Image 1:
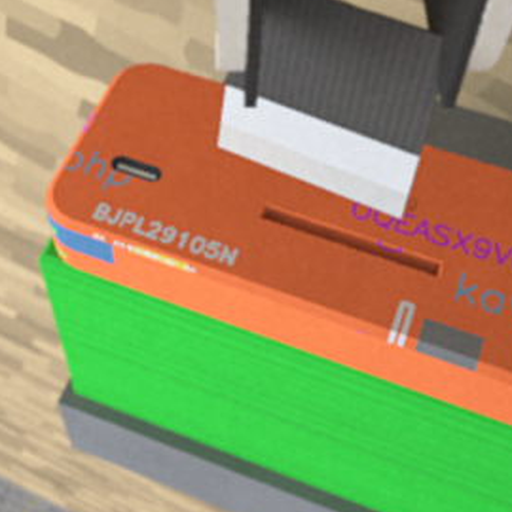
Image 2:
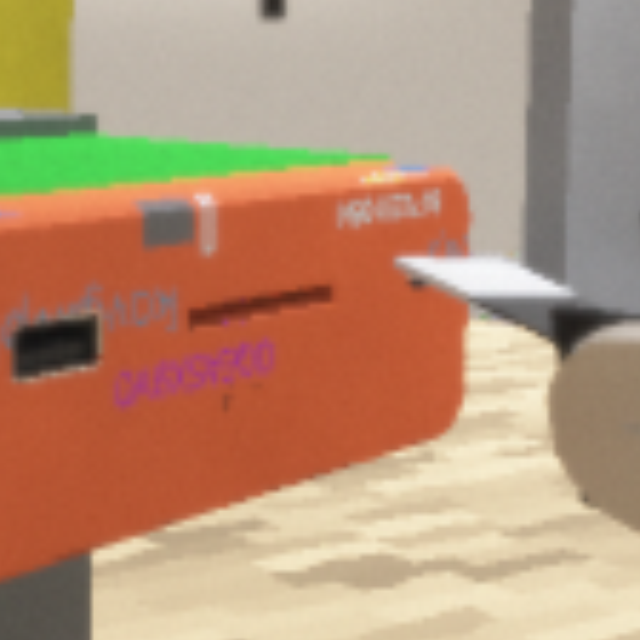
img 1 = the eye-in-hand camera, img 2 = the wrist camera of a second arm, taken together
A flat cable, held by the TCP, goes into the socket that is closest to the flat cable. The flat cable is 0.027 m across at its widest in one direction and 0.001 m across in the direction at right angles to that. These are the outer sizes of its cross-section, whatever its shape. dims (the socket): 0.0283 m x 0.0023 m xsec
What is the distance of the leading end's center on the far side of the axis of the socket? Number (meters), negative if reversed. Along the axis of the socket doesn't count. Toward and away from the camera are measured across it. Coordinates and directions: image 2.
0.0053
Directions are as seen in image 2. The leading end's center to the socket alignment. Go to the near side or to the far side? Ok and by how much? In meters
Near side, 0.0053 m
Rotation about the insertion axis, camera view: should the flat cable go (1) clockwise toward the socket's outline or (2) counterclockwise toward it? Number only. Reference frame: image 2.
2
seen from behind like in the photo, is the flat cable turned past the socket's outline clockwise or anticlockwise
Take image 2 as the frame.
clockwise
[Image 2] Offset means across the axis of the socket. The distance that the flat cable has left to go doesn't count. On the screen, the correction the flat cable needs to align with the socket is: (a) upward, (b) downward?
(b) downward
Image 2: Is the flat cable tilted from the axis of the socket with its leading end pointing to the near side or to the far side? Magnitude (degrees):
Near side, 4 degrees
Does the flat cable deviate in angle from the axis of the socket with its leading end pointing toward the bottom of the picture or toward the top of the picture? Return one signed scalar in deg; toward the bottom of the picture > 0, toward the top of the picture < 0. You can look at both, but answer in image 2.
-18
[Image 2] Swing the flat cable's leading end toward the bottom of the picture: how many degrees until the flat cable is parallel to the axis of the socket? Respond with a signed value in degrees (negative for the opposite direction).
18
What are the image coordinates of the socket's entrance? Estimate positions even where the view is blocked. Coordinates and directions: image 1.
x=350, y=239
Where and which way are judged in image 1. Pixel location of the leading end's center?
x=307, y=179
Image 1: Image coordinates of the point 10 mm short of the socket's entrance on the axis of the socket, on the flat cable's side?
x=358, y=203
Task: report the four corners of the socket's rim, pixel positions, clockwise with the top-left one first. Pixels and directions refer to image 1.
x=266, y=205, x=441, y=263, x=437, y=275, x=261, y=216
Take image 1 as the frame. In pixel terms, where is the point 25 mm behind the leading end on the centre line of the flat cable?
x=342, y=14
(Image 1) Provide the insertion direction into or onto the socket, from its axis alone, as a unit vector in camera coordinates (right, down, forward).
[0.00, 0.58, 0.82]
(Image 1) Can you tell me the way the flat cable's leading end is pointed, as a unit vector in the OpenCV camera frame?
[-0.10, 0.79, 0.61]
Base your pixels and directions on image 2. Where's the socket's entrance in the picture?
x=266, y=306
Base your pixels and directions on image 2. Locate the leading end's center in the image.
x=451, y=263
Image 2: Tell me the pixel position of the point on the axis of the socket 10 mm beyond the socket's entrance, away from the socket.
x=336, y=315
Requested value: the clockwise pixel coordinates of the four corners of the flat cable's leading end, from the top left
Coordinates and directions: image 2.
x=396, y=257, x=505, y=260, x=502, y=268, x=393, y=266
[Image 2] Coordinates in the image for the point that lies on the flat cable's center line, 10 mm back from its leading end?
x=526, y=299
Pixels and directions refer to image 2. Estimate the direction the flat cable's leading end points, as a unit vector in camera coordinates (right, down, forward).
[-0.76, -0.37, 0.53]
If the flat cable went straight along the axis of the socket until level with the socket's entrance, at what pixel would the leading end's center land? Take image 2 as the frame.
x=299, y=246
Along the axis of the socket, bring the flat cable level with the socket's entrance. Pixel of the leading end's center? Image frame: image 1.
x=296, y=259
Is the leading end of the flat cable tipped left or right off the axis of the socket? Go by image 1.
Left
